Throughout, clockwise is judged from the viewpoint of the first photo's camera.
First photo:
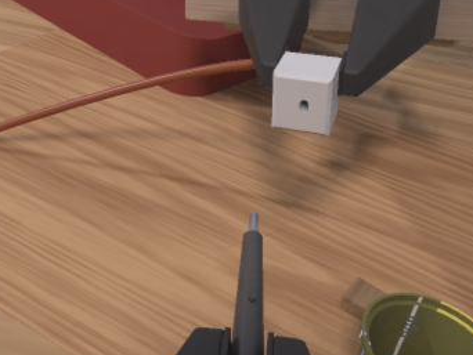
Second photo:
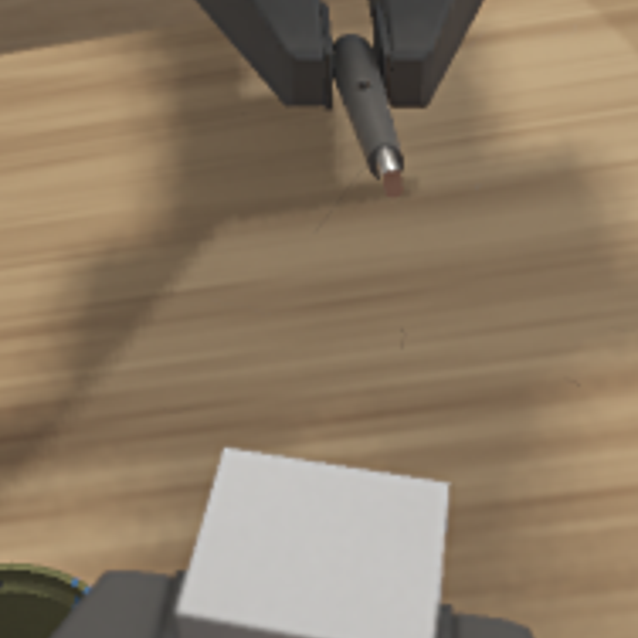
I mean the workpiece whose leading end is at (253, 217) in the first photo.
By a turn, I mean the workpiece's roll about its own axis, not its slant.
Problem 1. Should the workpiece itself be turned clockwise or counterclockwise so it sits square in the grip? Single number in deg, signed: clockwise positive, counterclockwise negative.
-9.0
